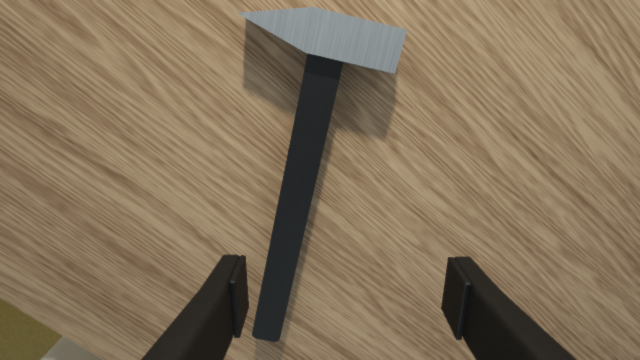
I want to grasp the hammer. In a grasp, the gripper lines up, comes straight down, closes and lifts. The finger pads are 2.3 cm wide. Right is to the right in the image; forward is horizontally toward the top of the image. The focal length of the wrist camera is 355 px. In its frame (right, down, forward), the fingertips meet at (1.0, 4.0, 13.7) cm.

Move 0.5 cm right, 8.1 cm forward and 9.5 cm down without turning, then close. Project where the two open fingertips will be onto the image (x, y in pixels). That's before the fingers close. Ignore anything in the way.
(280, 61) and (413, 61)

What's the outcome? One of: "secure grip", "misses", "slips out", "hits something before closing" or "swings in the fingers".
secure grip

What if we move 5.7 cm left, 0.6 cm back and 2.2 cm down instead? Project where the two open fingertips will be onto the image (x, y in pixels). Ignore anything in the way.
(132, 263) and (300, 264)

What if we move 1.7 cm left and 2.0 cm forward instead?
(197, 235) and (402, 236)
